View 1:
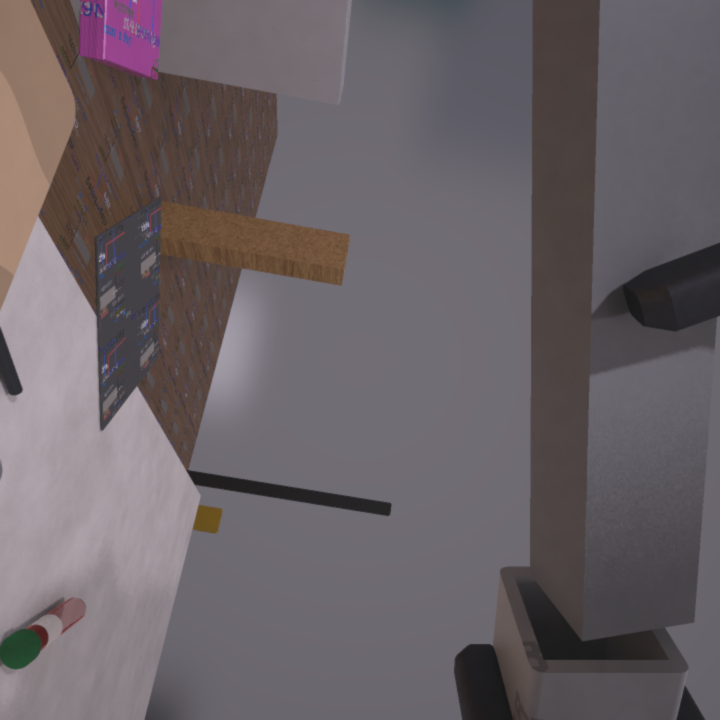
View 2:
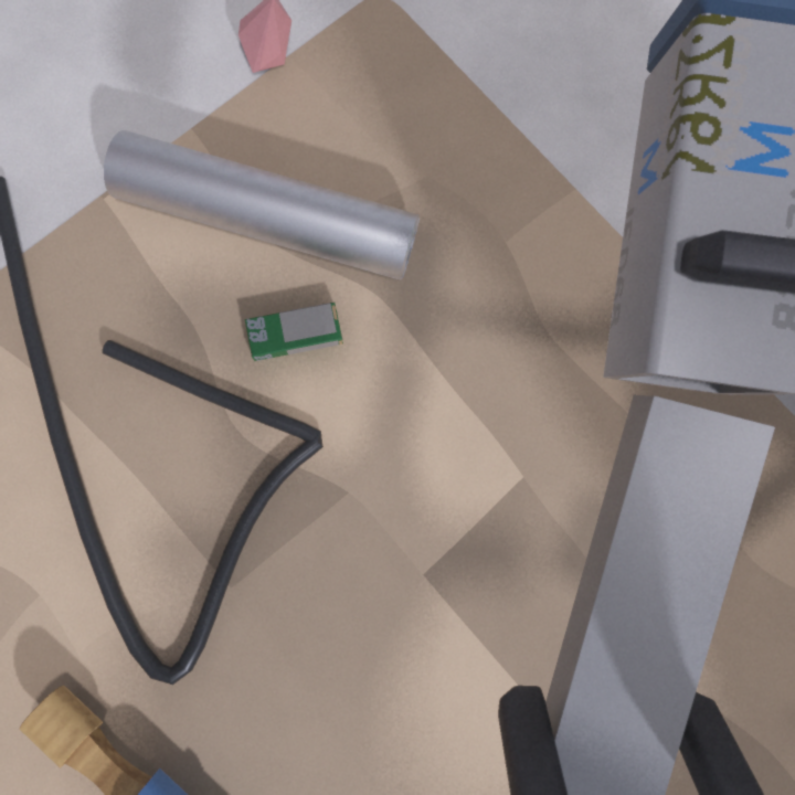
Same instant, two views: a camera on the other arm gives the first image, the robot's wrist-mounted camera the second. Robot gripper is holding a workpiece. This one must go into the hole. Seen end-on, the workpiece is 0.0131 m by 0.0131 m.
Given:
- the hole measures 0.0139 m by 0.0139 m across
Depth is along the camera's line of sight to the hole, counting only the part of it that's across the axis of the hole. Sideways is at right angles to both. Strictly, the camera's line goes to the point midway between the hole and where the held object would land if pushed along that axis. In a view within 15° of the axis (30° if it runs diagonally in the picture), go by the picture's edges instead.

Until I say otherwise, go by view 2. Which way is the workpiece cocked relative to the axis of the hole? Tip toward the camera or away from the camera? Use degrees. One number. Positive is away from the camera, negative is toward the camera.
0
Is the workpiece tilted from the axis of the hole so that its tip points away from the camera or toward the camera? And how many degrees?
0°
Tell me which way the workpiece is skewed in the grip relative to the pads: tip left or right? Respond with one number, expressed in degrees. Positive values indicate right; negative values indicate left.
+13
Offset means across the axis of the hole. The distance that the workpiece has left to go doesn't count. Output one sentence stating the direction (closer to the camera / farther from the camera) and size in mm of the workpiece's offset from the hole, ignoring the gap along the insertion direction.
The workpiece is 1.7 mm closer to the camera.
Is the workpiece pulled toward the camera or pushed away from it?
pulled
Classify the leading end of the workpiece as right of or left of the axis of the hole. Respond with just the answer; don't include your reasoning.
Right
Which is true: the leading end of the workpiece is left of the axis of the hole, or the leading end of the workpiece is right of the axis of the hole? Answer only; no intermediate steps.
Right
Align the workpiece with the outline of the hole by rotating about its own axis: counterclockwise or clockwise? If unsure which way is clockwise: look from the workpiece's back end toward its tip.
Clockwise
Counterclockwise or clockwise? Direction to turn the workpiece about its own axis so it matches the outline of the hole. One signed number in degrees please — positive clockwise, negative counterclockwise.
+9
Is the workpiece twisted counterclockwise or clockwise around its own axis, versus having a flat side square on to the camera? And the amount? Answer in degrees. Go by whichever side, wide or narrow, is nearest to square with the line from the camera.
Clockwise, 14°
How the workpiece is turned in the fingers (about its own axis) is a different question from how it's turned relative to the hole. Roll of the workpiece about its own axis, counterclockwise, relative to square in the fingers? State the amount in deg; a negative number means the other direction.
+10
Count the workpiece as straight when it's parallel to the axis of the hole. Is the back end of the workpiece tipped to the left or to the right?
left
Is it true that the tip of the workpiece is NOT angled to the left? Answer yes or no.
yes
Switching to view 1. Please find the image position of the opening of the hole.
(584, 613)
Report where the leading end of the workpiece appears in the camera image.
(605, 596)
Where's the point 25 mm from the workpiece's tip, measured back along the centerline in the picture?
(613, 393)
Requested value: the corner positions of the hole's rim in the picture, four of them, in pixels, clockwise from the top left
(513, 575), (619, 575), (669, 660), (543, 660)
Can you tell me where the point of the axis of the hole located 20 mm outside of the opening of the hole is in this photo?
(607, 468)
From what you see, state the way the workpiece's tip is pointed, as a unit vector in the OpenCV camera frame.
[0.06, 0.97, 0.23]
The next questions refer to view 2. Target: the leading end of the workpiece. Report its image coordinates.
(697, 409)
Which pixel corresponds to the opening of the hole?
(690, 384)
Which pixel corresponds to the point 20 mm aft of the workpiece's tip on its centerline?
(651, 566)
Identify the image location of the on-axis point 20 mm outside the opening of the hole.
(668, 544)
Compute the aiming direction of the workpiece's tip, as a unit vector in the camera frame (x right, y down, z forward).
[0.26, -0.96, -0.06]
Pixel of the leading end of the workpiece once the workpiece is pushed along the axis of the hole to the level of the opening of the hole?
(701, 385)
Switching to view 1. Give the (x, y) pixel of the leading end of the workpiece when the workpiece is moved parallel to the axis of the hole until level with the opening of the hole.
(602, 616)
